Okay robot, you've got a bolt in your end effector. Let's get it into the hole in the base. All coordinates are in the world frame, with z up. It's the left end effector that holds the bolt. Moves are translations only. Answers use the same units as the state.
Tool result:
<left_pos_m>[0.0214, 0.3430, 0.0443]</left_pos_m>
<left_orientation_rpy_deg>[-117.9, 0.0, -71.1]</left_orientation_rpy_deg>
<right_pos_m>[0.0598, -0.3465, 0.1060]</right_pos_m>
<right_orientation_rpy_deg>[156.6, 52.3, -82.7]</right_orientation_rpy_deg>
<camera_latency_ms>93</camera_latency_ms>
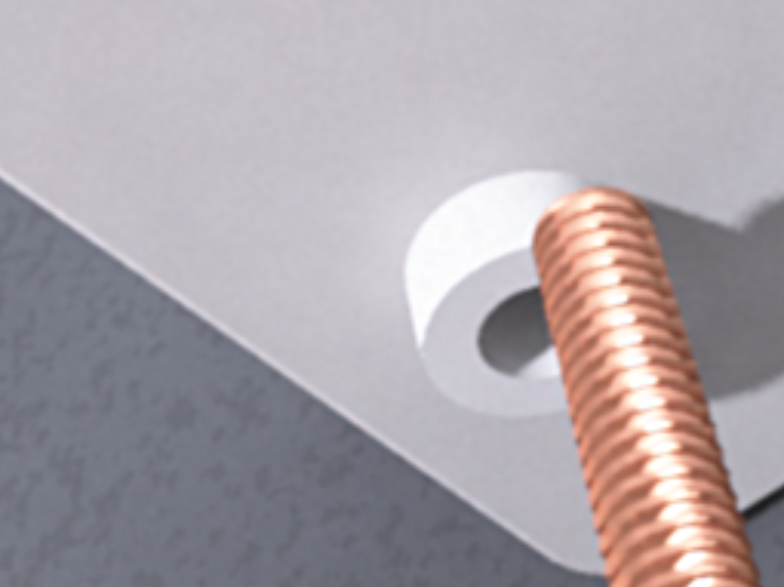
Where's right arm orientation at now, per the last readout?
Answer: [156.6, 52.3, -82.7]

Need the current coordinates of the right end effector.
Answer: [0.0598, -0.3465, 0.1060]
